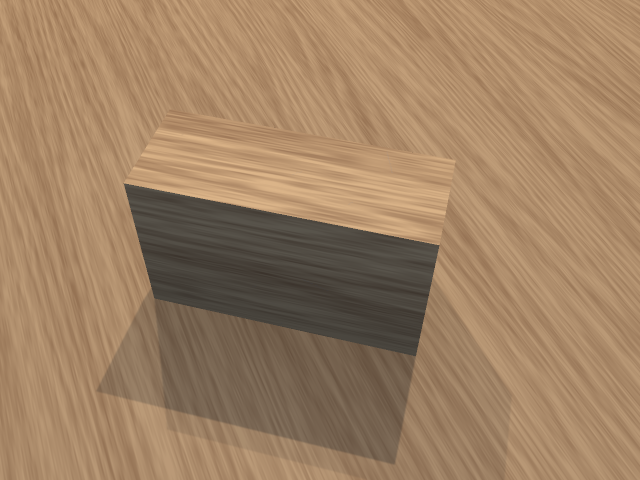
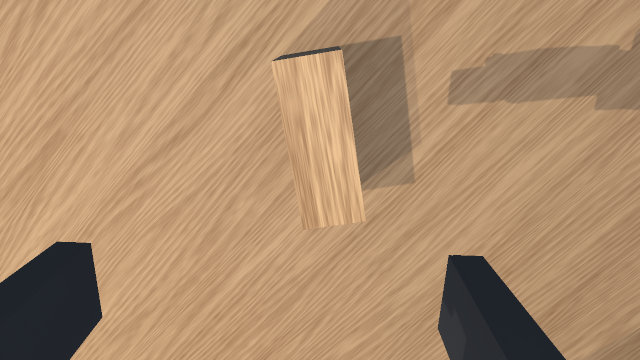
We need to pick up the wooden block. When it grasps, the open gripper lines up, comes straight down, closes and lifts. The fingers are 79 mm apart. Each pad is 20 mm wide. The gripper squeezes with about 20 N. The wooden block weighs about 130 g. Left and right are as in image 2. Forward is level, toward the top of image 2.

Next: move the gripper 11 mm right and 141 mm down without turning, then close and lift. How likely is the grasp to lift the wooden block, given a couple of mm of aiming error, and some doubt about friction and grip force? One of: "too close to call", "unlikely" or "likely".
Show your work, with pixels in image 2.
Open fingertips: (248, 137) and (394, 142)
Their height above the table: 64 mm
Way in: clear.
Between the pads: nothing. They close 4 mm short of it.
Answer: unlikely
